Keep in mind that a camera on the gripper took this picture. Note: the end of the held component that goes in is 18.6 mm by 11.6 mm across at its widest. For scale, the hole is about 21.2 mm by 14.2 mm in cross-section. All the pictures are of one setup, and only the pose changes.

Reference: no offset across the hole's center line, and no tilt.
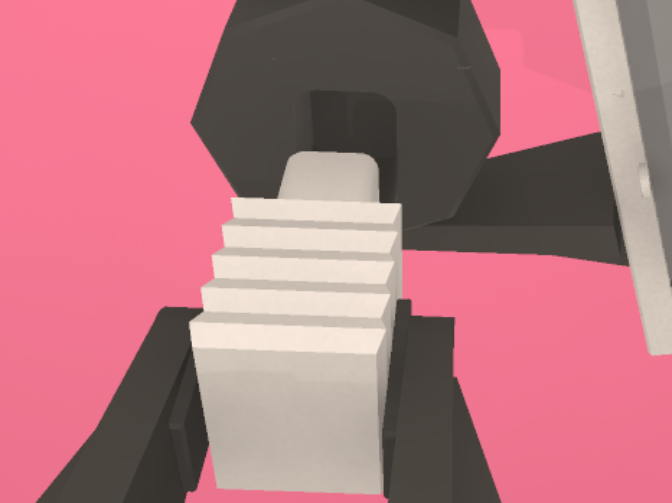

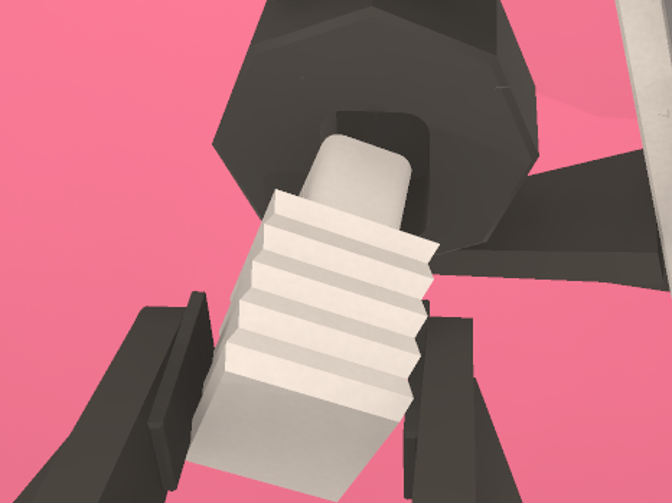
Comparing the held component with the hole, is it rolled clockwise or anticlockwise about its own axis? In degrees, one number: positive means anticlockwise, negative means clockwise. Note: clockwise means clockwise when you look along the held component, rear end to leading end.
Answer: -21
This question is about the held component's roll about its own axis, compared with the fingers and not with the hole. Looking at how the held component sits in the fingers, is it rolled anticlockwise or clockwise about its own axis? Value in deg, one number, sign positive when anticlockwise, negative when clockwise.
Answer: -20
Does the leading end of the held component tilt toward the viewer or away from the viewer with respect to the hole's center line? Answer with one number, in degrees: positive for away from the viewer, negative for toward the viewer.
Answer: -12
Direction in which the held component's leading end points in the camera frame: [0.11, -0.72, 0.69]

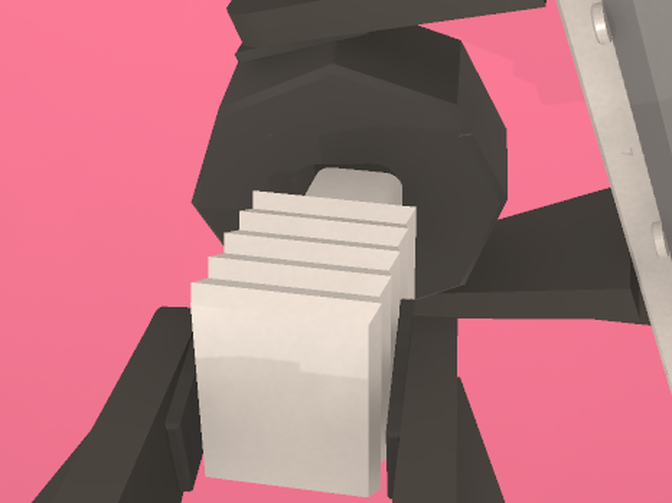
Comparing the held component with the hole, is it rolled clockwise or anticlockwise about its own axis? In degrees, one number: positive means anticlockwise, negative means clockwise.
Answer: -3
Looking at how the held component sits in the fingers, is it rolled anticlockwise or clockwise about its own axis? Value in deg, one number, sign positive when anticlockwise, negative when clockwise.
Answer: 0
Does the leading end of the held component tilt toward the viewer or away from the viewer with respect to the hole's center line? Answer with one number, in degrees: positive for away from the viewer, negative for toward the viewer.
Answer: 7
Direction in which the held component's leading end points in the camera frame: [0.12, -0.41, 0.90]

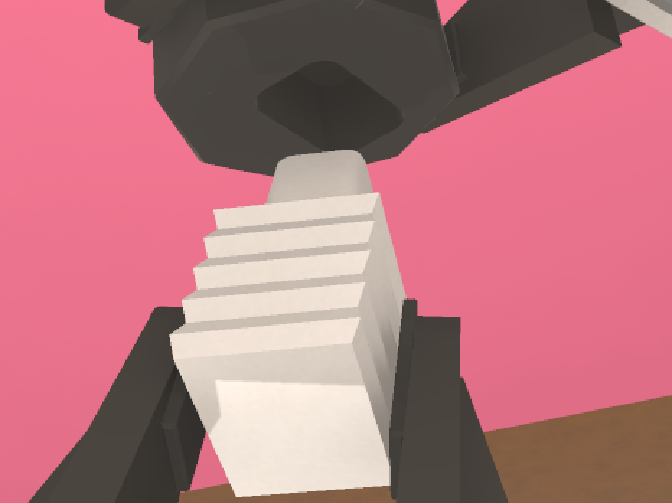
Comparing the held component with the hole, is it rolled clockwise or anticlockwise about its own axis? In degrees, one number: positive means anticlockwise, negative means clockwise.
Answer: -25
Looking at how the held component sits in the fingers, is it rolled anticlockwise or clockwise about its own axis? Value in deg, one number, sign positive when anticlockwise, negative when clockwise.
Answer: 10
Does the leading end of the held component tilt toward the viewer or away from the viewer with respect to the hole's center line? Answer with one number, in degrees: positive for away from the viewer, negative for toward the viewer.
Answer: 20
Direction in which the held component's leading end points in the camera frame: [0.02, -0.57, 0.82]
